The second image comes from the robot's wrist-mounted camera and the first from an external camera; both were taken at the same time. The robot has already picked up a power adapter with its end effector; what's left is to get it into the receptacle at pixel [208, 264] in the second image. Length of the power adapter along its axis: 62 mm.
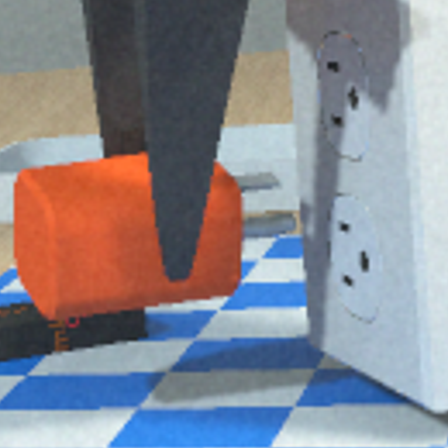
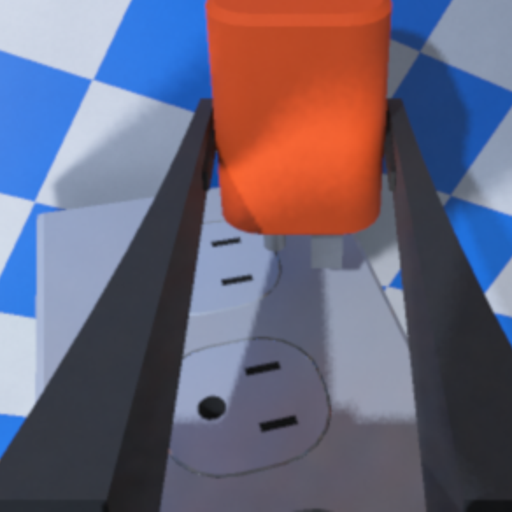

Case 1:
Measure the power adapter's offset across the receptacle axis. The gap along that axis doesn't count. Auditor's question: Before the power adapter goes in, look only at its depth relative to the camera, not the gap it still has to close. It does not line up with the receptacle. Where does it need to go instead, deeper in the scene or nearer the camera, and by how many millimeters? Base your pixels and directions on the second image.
Deeper in the scene, 5.0 mm

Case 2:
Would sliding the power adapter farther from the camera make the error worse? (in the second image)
No

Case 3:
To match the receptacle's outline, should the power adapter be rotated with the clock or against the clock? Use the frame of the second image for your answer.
against

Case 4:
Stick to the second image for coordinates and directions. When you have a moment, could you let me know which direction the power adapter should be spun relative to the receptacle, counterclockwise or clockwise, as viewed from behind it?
Counterclockwise

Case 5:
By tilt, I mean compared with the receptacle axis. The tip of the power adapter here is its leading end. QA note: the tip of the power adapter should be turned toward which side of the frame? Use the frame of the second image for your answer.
Left

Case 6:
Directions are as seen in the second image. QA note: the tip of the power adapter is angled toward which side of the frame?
Right
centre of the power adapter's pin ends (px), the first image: (283, 212)
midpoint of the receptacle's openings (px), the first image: (354, 257)
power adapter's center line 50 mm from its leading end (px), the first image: (79, 238)
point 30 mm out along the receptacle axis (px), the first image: (227, 274)
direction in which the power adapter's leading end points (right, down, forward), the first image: [0.99, -0.13, 0.09]
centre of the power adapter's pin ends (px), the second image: (302, 245)
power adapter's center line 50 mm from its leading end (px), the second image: (300, 38)
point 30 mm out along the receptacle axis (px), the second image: (204, 153)
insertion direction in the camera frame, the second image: [-0.04, 0.86, 0.51]
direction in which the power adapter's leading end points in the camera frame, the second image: [0.00, 0.85, 0.52]
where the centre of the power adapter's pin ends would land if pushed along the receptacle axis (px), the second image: (301, 278)
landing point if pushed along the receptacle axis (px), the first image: (322, 207)
